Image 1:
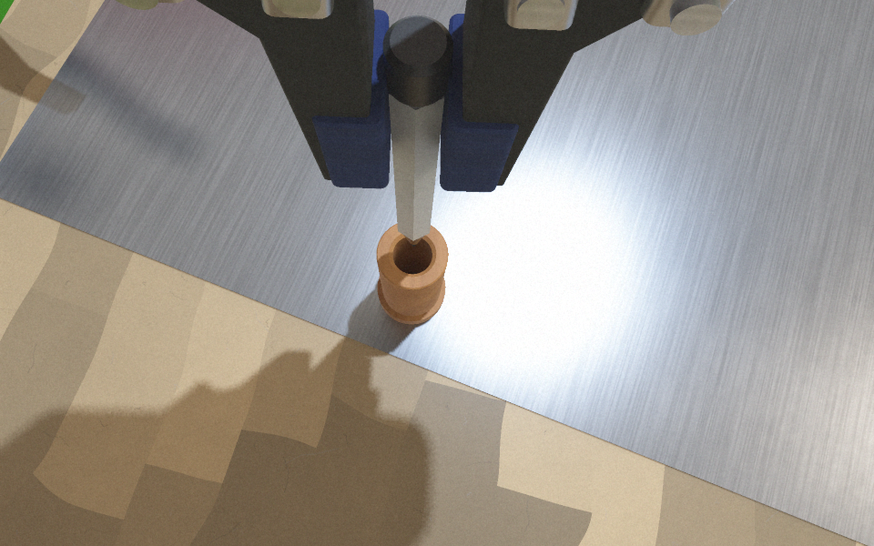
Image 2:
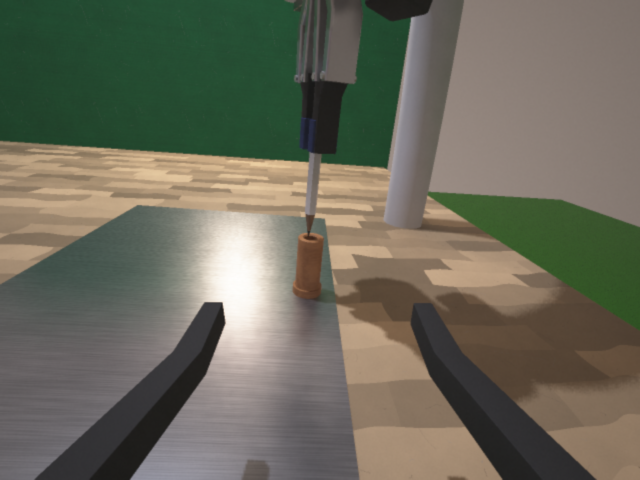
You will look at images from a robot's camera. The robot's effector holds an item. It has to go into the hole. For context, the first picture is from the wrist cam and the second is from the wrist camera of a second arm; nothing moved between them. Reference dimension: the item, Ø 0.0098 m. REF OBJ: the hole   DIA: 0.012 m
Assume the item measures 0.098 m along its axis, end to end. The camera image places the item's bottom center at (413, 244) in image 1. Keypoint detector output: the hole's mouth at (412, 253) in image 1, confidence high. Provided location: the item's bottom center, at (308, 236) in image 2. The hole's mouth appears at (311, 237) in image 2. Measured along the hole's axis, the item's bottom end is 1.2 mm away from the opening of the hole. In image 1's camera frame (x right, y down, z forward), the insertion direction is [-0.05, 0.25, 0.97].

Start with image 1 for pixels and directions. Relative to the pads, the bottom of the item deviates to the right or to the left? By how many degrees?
0 degrees
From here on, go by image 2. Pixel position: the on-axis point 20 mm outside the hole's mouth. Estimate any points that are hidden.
(312, 214)
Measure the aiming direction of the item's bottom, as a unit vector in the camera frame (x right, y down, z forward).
[-0.10, 0.92, 0.37]
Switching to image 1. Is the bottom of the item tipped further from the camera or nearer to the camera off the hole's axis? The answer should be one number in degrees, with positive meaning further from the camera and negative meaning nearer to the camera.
1
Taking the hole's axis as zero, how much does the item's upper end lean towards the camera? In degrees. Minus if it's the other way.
1
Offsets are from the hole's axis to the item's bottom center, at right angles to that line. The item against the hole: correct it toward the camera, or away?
toward the camera
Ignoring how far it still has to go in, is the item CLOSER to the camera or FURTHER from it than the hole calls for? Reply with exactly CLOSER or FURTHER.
FURTHER
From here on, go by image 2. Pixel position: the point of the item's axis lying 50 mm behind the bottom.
(313, 176)
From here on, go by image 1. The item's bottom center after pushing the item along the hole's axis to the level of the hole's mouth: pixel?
(413, 246)
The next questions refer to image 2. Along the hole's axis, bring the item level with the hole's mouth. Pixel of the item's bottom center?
(308, 237)
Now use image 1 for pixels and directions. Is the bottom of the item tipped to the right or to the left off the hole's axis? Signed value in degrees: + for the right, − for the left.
0
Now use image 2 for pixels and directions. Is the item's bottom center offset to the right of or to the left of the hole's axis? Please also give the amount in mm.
left, 2.4 mm
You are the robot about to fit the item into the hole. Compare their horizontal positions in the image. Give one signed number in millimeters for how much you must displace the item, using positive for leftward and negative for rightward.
-2.4 mm
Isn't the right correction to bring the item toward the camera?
No
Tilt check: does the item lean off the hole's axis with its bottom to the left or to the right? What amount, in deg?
left, 1 degree
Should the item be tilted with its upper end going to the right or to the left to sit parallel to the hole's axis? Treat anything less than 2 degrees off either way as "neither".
neither
